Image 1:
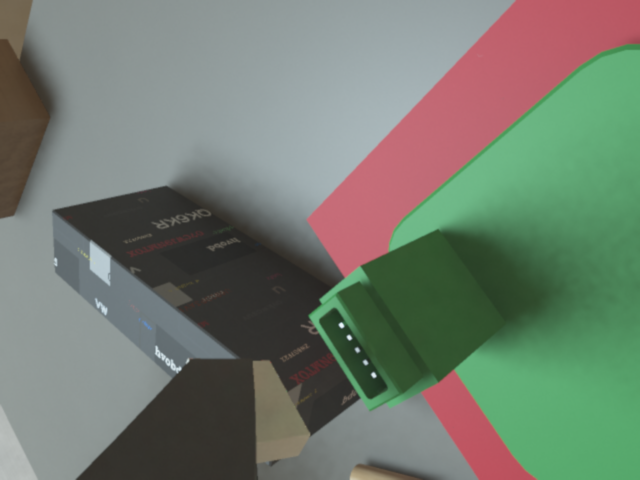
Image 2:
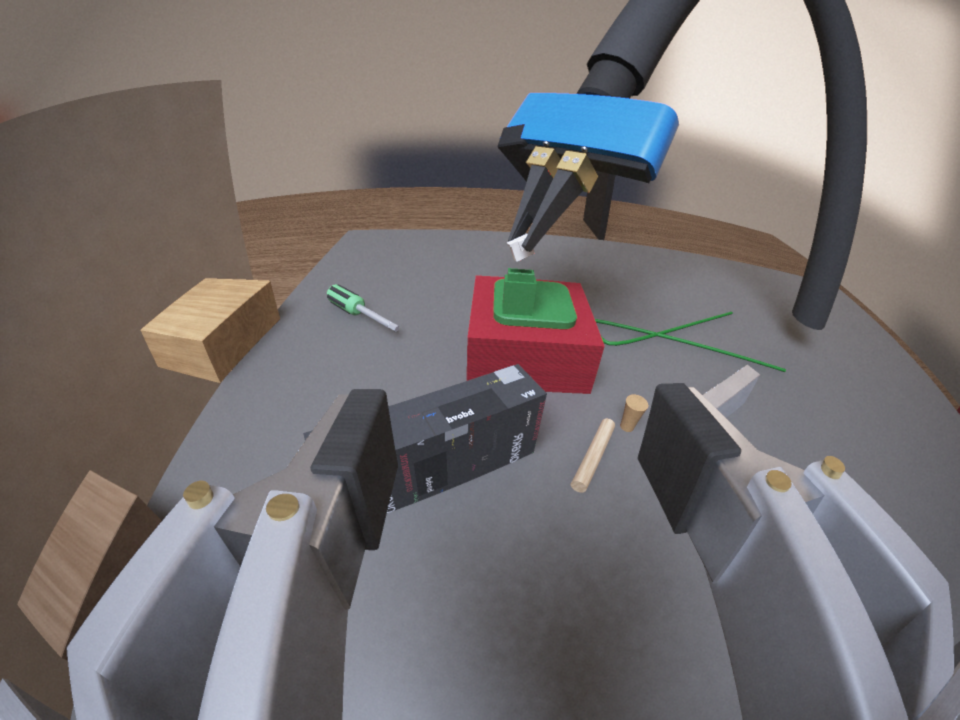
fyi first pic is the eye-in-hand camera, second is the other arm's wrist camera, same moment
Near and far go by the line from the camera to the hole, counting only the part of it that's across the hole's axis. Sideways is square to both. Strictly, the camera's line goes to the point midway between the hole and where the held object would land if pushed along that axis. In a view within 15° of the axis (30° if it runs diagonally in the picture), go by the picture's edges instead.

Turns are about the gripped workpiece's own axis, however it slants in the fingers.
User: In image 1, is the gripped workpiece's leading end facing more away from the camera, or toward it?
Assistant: Away
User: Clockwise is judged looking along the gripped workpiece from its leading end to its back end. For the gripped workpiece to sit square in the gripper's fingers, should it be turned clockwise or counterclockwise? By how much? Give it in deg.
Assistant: Clockwise, 22°
